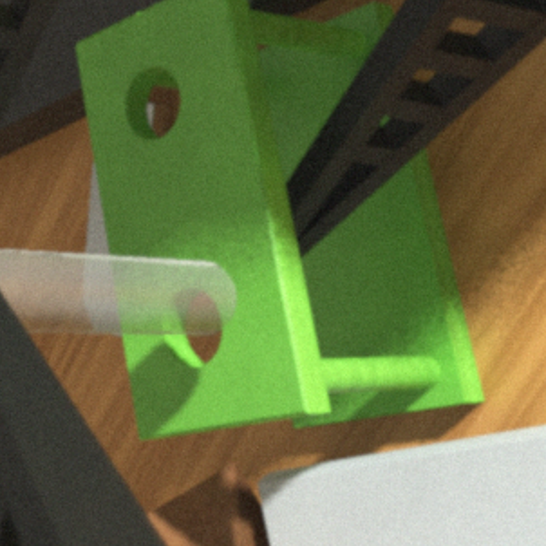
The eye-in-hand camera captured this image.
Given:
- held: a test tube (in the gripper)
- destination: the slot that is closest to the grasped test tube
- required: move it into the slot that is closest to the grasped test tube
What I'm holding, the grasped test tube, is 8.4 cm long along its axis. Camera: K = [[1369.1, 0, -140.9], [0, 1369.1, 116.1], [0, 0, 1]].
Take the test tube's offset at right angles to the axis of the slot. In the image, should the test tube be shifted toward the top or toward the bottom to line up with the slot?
Toward the bottom

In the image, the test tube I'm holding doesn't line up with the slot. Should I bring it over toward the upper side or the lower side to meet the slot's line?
lower

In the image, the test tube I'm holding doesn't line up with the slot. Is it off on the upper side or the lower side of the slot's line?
upper

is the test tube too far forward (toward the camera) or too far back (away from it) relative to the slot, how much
too far forward, 11 mm

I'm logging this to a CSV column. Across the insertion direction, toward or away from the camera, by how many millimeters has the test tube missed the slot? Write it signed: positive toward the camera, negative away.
11
